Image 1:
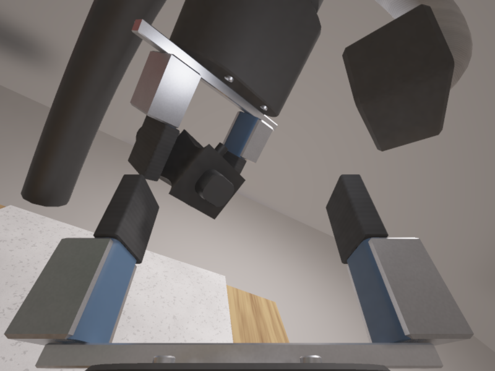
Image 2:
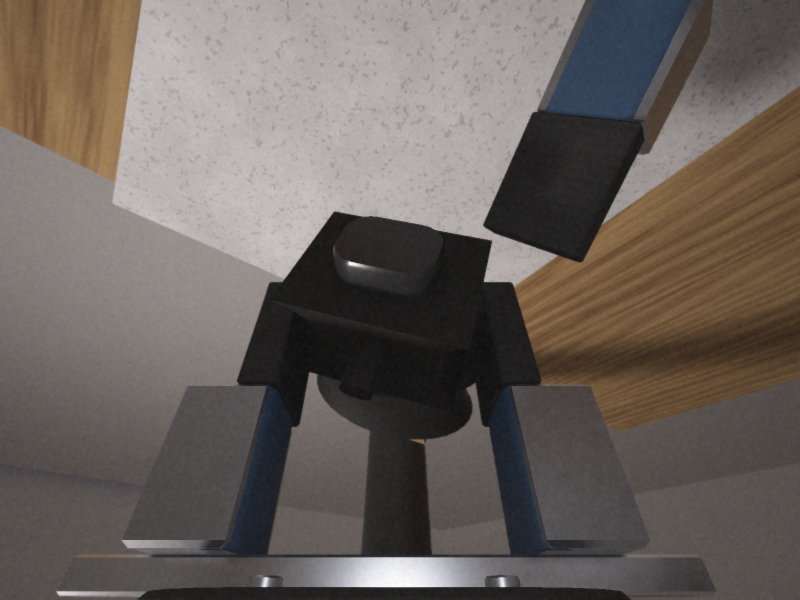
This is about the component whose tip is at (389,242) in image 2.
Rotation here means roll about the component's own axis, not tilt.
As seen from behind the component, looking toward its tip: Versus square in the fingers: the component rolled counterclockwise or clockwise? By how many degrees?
17.1° counterclockwise
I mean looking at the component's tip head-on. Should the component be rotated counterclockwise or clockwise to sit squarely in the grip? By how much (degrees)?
17.1° counterclockwise
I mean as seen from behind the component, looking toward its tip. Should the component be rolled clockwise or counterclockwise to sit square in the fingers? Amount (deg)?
17.1° clockwise
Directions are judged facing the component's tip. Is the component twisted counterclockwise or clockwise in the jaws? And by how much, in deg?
17.1° clockwise
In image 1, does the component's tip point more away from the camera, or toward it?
toward
